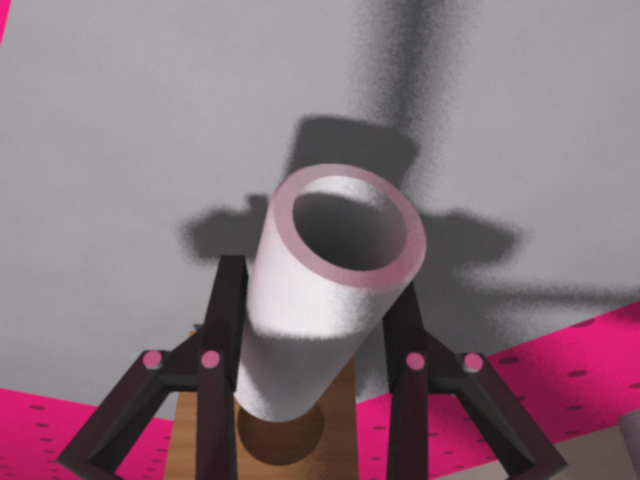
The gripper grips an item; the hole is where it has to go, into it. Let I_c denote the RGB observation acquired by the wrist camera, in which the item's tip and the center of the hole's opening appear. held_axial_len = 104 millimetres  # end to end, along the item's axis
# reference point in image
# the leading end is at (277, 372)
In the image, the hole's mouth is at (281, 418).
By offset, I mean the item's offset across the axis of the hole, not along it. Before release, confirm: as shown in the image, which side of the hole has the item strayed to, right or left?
Right

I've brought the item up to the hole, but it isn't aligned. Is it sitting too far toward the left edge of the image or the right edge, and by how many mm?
The right edge, 1.7 mm

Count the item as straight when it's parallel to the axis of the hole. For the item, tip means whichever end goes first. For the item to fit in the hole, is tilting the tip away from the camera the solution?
No

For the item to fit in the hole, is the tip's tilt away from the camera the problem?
Yes

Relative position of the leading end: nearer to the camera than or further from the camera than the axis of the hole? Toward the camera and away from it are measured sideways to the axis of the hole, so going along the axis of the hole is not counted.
Further

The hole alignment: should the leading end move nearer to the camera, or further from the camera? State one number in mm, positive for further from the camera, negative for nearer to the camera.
-5.2

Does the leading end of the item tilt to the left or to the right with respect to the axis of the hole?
Left

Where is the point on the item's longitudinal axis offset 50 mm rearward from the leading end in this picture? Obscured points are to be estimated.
(302, 319)

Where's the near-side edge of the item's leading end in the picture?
(284, 421)

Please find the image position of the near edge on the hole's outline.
(288, 465)

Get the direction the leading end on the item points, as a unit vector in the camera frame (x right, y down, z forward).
[-0.23, 0.57, 0.79]

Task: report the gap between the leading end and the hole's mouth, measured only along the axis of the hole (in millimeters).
46.5 mm

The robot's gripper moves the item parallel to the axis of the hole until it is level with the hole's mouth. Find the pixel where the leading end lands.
(282, 407)

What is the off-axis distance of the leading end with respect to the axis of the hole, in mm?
5.5 mm

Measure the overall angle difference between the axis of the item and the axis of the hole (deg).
13 degrees
